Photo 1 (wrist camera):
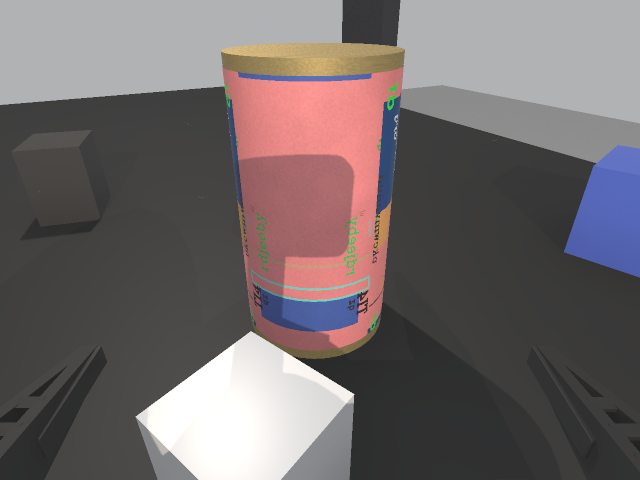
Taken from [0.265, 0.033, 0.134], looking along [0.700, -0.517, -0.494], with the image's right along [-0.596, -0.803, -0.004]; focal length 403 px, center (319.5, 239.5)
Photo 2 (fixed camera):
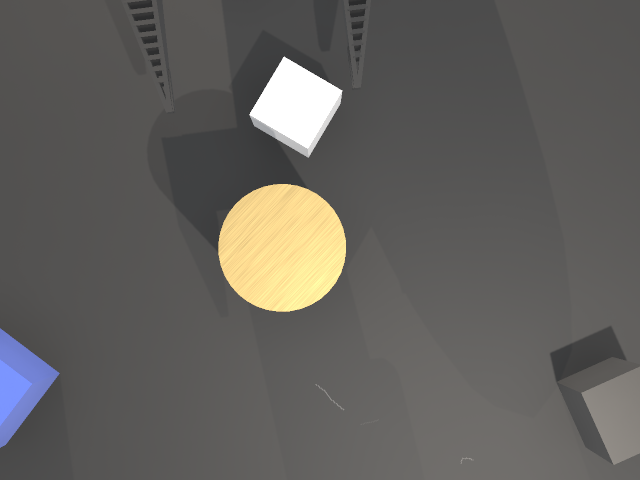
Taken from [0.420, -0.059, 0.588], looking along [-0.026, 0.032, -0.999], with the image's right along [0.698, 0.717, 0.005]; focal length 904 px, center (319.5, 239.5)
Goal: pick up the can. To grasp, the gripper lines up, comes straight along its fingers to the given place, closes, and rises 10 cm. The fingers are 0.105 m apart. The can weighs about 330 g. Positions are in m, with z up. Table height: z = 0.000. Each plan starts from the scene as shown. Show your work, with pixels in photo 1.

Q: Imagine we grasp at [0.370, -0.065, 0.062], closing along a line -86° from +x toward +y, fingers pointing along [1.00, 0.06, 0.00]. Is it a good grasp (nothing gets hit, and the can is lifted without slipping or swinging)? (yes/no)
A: Open fingertips: [246, 269] and [440, 188]
Their height above the table: 0.062 m
Way in: clear.
The fingers overlap it by 0.006 m from their tips.
They meet a corner or a slope.
That's too steep for friction to hold.
Answer: no

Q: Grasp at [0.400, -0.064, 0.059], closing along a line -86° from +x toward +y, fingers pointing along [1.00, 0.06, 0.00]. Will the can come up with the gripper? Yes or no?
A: Open fingertips: [209, 239] and [393, 175]
Their height above the table: 0.059 m
Way in: clear.
The fingers overlap it by 0.036 m from their tips.
Width at the pads: 0.065 m
Once gripped, the pads press on it head-on.
Weight: about 330 g
Center of mass: [314, 202]
The pads can hold that.
Answer: Yes
